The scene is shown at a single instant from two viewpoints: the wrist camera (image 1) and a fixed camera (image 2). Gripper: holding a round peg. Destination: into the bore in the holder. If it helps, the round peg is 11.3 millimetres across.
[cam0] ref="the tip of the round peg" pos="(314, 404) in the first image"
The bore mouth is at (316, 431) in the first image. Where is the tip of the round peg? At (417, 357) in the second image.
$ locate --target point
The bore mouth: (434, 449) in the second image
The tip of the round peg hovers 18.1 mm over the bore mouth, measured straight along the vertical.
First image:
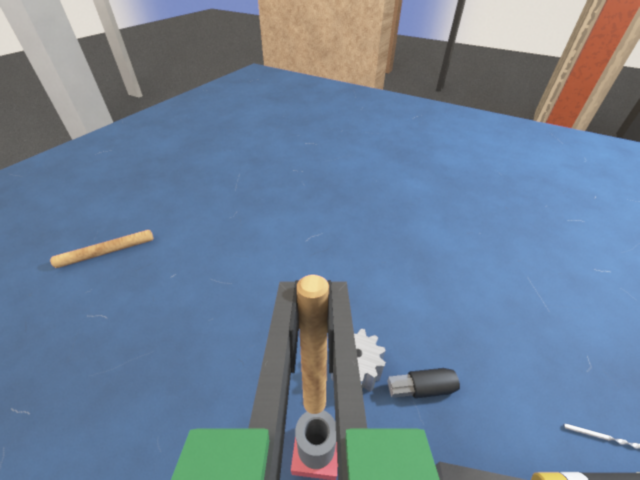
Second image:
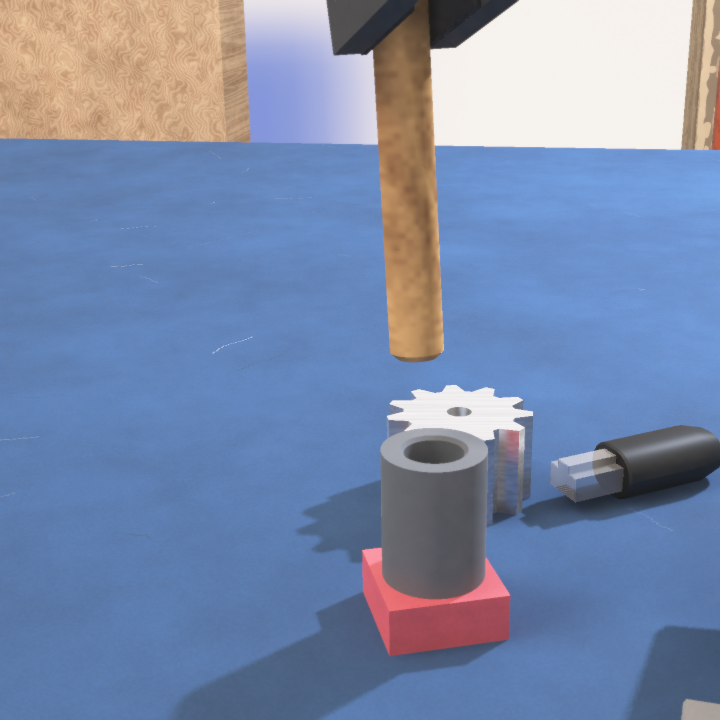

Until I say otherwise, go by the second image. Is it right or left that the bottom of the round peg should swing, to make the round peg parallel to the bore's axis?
left
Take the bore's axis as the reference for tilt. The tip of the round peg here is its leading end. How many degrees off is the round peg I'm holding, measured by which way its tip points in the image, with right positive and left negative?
3°
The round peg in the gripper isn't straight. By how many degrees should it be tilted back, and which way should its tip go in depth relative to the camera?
6°, tip away from the camera
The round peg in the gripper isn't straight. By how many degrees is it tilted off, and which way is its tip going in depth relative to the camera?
6°, tip toward the camera
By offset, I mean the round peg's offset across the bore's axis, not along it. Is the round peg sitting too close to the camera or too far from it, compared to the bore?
Too far
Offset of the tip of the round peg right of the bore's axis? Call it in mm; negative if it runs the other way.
-3.5
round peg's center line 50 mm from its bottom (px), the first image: (313, 345)
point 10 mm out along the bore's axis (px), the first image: (316, 424)
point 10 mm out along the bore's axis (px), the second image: (434, 404)
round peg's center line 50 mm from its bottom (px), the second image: (404, 112)
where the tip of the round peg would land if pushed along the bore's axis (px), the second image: (417, 436)
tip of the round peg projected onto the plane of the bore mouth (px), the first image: (314, 416)
